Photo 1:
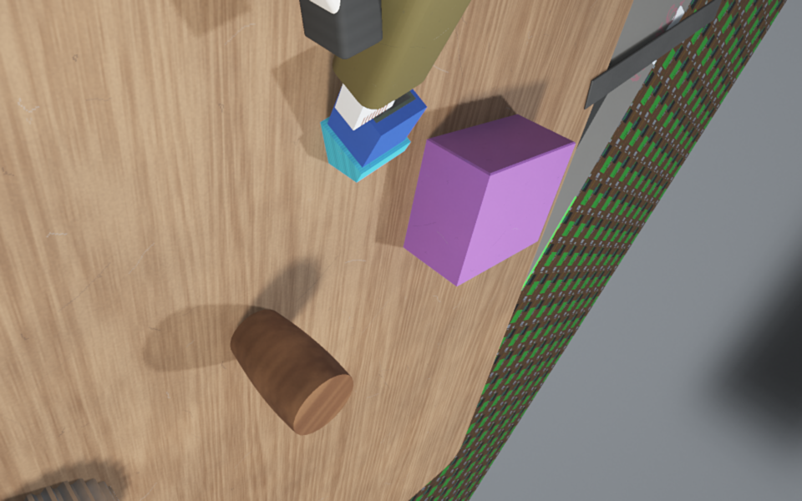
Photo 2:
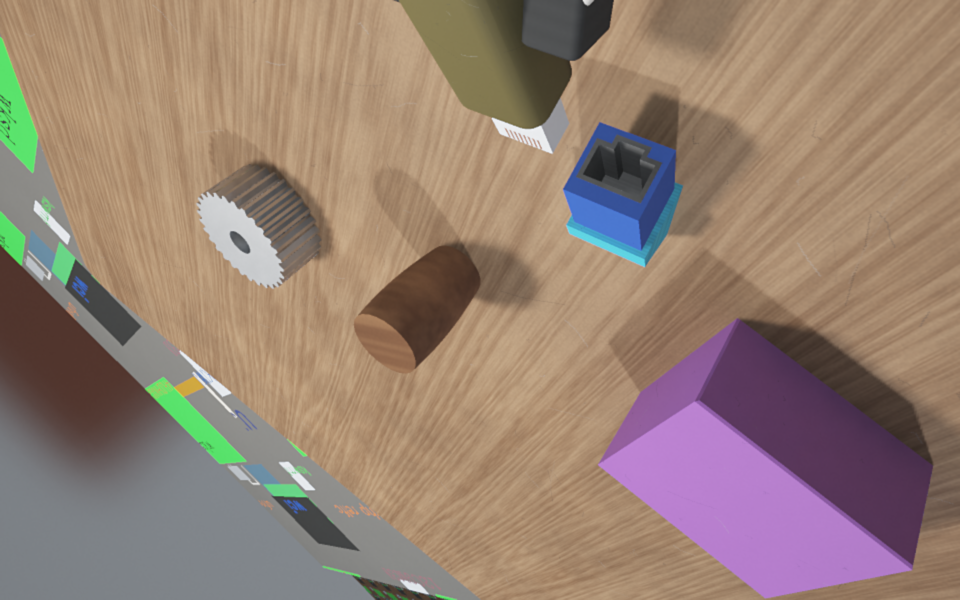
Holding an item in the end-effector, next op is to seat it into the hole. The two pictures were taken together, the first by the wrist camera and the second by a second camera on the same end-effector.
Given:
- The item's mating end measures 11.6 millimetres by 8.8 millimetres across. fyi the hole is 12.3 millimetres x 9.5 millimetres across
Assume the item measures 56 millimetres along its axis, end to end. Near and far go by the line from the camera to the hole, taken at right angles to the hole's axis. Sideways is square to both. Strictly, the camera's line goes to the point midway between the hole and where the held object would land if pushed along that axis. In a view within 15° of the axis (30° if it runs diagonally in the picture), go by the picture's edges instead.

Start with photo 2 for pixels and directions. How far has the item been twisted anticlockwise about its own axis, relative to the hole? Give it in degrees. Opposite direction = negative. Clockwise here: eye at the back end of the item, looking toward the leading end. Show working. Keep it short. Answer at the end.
Across its leading end, its midline runs from (523, 149) to (545, 109)
Matched to the hole, that would run from (523, 149) to (545, 109)
So it's rolled about 0°
So: 0
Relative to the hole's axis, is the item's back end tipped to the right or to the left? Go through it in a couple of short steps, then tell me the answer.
Leading end at (534, 129)
30 mm back along its center line: (489, 28)
If it were straight, that would be at (497, 31)
The difference has a component of 7.2 px to the left
At about 6.83 px/mm, that's 7.2 / 6.83 = 1.1 mm
Its back end leans asin(1.1 / 30) = 2° that way, so its leading end points to the right
So: Left
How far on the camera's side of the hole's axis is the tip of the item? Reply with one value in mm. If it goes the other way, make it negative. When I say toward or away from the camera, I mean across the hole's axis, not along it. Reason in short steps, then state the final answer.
Photo 2: leading end at (534, 129), hole at (618, 170)
Photo 1: leading end at (363, 107), hole at (385, 96)
Let g be the gap along the axis, d the offset away from photo 2's camera, and s the offset to the right in photo 2
s ≈ -13.5 mm
In photo 2 it looks 10.3 mm out along the axis: 0.42 g + 0.9 d + 0.1 s = 10.3
In photo 1 it looks -4.4 mm out along the axis: 0.6 g - 0.22 d + 0.77 s = -4.4
Solving: g = 12.6 mm, d = 7.1 mm
So: -7.1
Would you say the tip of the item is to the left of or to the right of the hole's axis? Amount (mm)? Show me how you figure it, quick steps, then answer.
Leading end at (534, 129), hole at (618, 170)
Gap along the axis ≈ 12.6 mm
Pushed straight in, it lands at (545, 158)
Its miss has a component of 67.5 px to the left
Scale that way ≈ 5.01 px/mm
Offset = 67.5 / 5.01 = 13.5 mm
So: Left, 13.5 mm
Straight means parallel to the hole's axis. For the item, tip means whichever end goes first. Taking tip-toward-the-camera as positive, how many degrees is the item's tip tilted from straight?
2 degrees
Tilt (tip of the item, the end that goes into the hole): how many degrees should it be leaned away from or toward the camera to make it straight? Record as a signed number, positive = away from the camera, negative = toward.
2°
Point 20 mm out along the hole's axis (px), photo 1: (411, 49)
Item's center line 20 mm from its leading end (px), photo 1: (386, 55)
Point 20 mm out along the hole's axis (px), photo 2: (611, 120)
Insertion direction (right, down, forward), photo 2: [0.26, 0.24, 0.94]
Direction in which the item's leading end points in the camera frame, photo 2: [0.30, 0.26, 0.92]
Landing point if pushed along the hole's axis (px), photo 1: (350, 133)
